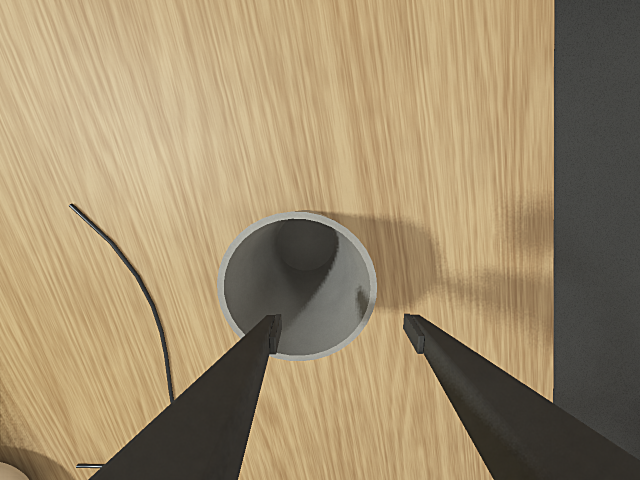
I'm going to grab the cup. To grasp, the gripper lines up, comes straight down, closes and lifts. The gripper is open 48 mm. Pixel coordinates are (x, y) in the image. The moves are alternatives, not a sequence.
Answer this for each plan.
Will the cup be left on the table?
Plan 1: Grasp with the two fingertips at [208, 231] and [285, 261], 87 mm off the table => No.
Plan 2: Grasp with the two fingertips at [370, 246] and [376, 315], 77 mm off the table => Yes.
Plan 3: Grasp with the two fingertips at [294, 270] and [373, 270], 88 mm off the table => No.
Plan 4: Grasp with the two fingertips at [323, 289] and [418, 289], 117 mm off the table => Yes.
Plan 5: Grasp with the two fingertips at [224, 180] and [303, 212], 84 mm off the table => Yes.
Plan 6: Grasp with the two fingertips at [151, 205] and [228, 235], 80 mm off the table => Yes.
